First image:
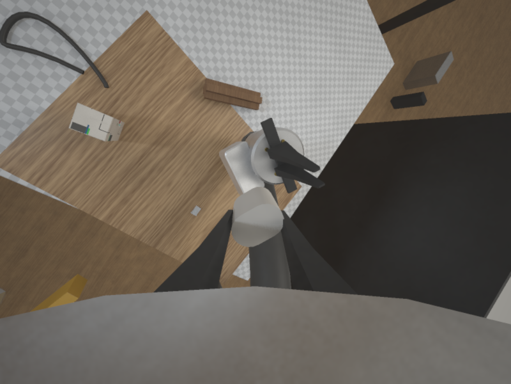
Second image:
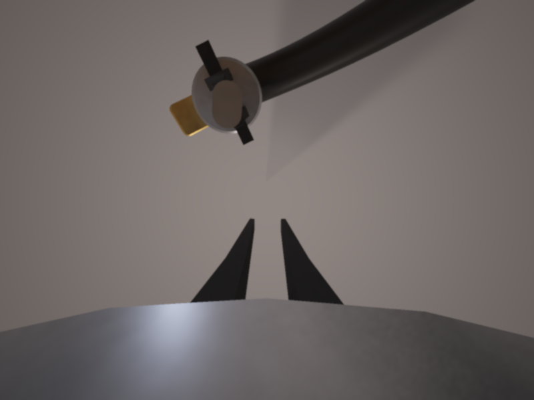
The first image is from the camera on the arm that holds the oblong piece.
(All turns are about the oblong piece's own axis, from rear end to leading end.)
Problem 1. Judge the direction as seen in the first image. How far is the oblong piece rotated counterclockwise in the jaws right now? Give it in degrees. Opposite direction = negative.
+30
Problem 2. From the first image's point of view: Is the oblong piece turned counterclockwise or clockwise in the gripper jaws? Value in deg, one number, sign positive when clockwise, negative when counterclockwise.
-30
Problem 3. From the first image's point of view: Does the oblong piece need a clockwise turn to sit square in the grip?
Yes
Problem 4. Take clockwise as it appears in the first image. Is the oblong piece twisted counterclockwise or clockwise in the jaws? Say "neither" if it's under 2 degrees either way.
Counterclockwise
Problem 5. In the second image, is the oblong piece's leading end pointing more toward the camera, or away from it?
Toward
